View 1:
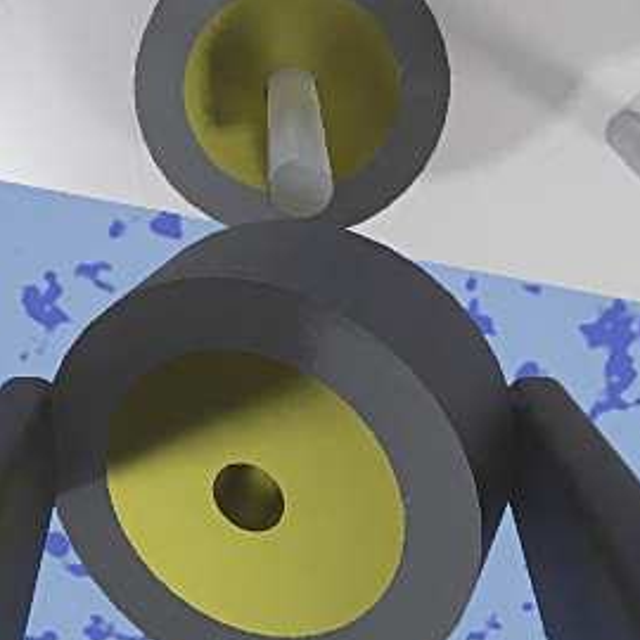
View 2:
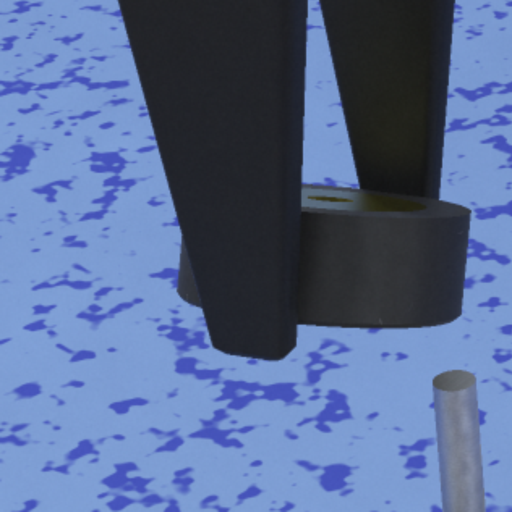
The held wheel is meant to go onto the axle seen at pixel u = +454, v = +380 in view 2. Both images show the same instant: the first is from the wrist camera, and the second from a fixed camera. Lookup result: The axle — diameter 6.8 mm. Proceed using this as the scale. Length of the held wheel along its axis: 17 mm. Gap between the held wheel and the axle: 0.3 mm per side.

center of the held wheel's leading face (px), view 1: [309, 415]
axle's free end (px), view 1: [301, 188]
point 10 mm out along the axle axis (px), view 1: [304, 220]
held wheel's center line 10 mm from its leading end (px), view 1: [275, 461]
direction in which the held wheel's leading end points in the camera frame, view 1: [0.37, -0.31, 0.87]
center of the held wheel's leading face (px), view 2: [320, 306]
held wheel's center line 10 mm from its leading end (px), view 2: [325, 243]
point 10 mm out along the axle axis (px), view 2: [449, 324]
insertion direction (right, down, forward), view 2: [0.02, 0.92, 0.38]
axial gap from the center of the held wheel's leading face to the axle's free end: 10.4 mm
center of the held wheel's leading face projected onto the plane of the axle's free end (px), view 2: [325, 364]
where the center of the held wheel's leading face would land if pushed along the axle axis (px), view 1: [306, 370]
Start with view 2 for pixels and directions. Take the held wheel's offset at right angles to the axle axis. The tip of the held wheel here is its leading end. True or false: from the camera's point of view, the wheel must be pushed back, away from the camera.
False
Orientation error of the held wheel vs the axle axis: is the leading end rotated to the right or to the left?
left
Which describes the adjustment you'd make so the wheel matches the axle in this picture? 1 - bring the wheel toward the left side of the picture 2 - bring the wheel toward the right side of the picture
2
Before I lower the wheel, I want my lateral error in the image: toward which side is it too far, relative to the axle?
The left.
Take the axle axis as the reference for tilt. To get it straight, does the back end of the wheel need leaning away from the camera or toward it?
Toward the camera
